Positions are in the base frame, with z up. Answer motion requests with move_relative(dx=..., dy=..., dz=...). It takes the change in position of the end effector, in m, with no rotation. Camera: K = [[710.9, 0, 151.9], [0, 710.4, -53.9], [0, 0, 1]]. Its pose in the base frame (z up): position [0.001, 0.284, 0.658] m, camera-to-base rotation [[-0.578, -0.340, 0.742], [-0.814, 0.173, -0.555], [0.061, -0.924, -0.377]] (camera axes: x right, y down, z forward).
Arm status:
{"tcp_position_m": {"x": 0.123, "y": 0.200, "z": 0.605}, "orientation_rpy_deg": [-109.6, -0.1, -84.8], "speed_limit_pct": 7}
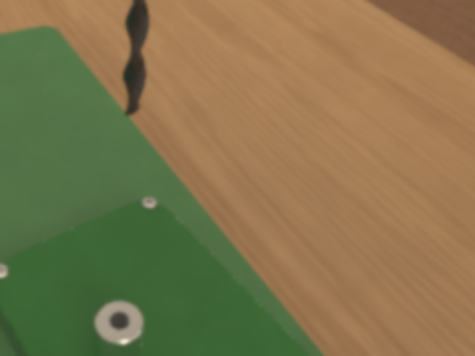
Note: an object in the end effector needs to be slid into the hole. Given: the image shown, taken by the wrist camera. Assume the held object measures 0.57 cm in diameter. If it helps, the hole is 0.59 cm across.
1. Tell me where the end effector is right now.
{"x": 0.123, "y": 0.200, "z": 0.605}
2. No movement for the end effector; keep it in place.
move_relative(dx=0.000, dy=0.000, dz=0.000)
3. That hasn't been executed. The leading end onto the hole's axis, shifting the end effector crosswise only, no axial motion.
move_relative(dx=0.000, dy=0.000, dz=0.000)
